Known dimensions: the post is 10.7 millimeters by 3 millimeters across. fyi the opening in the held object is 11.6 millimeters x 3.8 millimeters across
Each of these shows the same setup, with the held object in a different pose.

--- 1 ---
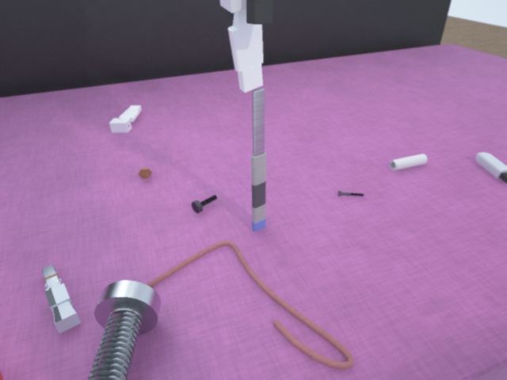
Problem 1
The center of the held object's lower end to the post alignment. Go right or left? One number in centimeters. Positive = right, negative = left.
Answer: 0.49

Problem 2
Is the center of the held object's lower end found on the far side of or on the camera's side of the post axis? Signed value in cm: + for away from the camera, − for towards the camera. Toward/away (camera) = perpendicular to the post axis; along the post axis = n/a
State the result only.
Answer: -0.03

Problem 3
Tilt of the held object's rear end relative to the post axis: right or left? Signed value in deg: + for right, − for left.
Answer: -4

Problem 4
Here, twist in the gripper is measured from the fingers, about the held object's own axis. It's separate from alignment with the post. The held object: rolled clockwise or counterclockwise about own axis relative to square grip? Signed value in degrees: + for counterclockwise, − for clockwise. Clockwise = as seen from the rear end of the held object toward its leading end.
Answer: -2

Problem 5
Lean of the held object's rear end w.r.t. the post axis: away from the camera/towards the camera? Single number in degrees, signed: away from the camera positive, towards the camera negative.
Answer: -15

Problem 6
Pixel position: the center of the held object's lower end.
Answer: [251, 86]

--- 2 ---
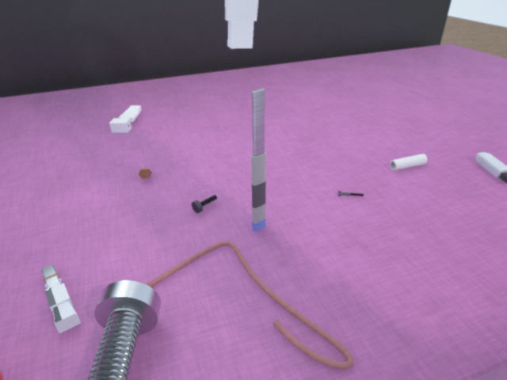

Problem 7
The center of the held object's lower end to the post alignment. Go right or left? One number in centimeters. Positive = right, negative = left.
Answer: 1.18

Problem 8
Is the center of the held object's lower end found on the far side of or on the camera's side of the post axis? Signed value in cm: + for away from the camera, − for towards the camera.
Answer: 0.13

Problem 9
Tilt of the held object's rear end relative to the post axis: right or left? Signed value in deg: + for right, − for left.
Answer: 4

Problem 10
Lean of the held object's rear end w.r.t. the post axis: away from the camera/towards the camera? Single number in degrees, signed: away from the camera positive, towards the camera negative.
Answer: 0

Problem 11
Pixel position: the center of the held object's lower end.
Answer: [240, 47]

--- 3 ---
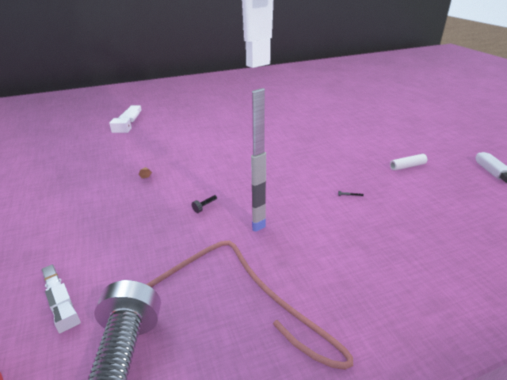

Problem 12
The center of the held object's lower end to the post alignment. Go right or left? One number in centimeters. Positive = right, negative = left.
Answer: 0.00

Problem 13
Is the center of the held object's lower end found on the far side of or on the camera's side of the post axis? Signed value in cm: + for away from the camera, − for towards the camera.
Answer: 0.00

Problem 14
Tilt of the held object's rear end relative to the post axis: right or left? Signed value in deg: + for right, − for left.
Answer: 0

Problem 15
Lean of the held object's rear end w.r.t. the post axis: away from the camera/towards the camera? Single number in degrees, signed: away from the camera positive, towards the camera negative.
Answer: 0

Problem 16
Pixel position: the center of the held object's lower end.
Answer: [258, 64]

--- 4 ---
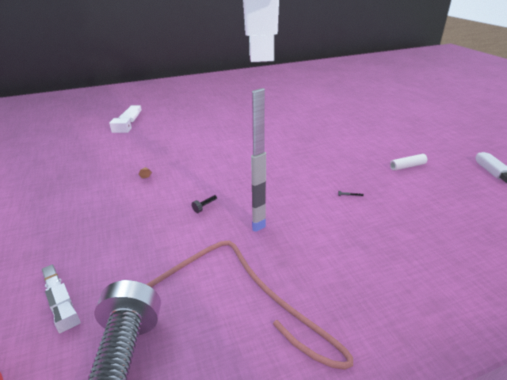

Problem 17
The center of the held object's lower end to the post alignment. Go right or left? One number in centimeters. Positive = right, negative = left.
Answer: -0.23

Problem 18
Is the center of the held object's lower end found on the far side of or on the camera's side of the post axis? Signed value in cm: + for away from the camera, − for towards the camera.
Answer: -0.22

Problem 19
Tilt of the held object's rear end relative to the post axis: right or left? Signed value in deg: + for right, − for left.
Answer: -1

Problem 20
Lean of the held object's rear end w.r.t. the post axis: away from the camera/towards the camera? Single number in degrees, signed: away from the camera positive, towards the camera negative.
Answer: -4

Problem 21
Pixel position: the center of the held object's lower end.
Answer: [261, 59]

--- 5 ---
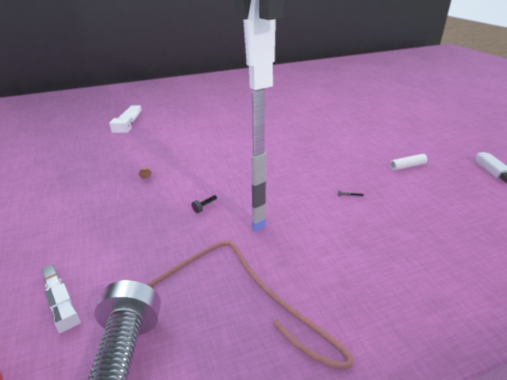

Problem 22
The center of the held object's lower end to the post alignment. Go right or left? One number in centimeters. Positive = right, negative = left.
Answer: -0.21

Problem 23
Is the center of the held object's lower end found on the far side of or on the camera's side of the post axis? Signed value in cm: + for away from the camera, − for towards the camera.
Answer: 0.16

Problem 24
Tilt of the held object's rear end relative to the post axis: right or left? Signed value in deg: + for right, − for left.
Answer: -1

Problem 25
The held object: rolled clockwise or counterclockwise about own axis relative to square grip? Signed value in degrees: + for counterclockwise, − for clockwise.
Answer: -7

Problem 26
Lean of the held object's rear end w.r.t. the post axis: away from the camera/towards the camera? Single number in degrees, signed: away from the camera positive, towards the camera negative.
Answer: 2

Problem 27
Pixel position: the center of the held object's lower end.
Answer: [261, 87]

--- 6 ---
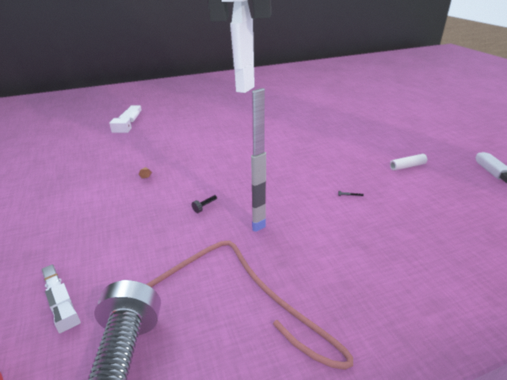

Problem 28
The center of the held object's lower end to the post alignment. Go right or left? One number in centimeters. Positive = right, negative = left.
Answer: 0.89

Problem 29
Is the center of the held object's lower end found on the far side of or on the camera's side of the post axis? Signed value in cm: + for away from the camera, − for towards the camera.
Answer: -0.04

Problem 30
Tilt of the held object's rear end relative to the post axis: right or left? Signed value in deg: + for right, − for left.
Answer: -2

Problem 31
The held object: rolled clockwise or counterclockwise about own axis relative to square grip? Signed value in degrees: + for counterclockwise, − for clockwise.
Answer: -20

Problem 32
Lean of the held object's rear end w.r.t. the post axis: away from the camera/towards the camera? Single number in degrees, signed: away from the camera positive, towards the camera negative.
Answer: 2

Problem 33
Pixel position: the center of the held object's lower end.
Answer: [245, 89]

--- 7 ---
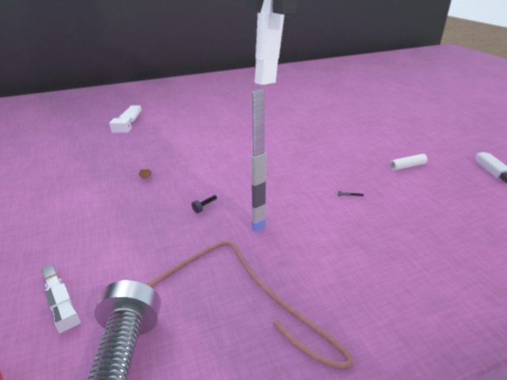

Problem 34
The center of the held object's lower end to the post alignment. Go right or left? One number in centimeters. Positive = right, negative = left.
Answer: -0.47

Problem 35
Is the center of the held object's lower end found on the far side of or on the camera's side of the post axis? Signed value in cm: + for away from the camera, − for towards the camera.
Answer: 0.39

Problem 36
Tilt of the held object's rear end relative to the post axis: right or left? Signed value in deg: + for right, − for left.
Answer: 5

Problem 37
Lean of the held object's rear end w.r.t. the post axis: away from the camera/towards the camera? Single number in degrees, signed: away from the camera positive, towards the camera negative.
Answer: 6

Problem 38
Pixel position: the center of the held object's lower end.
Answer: [265, 82]

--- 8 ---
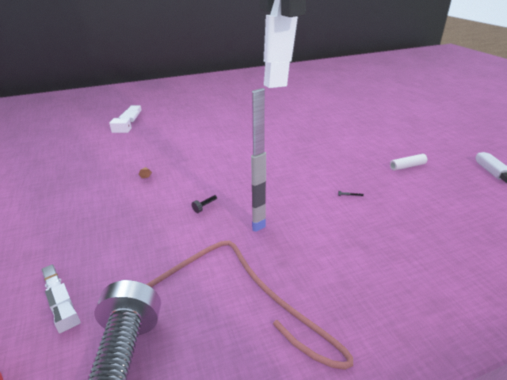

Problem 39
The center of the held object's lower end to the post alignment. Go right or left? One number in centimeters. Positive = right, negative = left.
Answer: -1.16

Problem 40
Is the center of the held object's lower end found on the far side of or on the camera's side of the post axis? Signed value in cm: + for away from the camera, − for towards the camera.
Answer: -0.25

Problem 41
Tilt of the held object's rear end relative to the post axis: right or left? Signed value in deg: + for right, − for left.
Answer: 4

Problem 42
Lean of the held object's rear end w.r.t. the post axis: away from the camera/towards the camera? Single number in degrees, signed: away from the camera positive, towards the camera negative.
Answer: 4

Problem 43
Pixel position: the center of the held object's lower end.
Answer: [275, 85]
